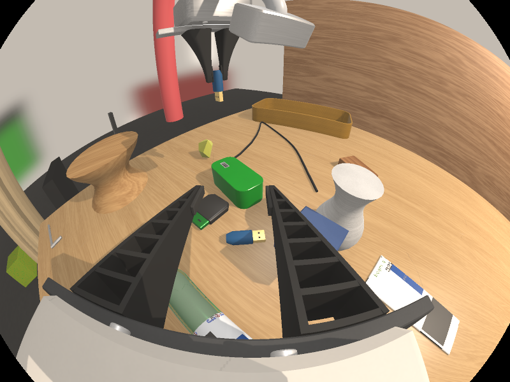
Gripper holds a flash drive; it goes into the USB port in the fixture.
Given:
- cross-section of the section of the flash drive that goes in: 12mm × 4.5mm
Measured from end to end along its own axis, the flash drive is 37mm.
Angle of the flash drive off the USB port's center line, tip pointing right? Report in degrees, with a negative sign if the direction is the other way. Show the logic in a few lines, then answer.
Tip at (219, 100)
30 mm back along its center line: (216, 76)
If it were straight, that would be at (217, 76)
The difference has a component of 0.5 px left
At about 0.9 px/mm, that's 0.5 / 0.9 = 0.6 mm
Its back end leans asin(0.6 / 30) = 1° that way, so its tip points right
Answer: 1
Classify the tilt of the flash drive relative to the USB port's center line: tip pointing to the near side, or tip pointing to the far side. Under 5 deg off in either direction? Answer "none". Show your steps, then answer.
If it were straight, the flash drive would be seen about 78° from end-on
It's seen about 79° from end-on
Its back end leans 79 - 78 = 1° to the far side, so its tip points to the near side
Answer: none
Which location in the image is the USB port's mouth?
(224, 164)
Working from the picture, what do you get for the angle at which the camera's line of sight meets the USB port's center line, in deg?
58
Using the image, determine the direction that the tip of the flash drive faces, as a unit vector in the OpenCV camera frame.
[0.04, 0.76, 0.65]
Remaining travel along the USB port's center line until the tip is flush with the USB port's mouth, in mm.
77.5 mm
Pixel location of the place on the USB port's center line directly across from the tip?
(218, 104)
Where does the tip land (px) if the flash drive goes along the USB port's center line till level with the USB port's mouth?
(225, 157)
